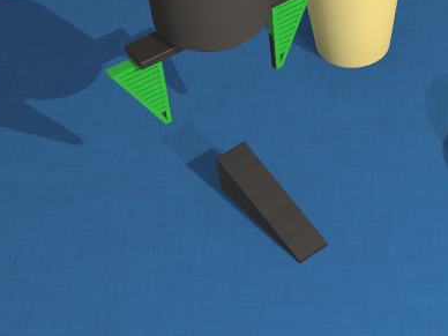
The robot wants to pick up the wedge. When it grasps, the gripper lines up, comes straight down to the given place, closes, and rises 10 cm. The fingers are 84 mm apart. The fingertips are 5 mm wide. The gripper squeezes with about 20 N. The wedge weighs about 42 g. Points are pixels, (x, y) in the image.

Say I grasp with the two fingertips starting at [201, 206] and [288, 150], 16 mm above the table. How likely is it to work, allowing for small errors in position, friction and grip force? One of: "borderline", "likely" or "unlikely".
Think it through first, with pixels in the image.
Way in: clear.
The fingers overlap it by 14 mm from their tips.
Width at the pads: 25 mm
Once gripped, the pads press on it head-on.
Weight: about 42 g
Center of mass: [260, 195], 18 mm horizontally from the middle of where it's gripped
The pads can hold that.
Answer: likely
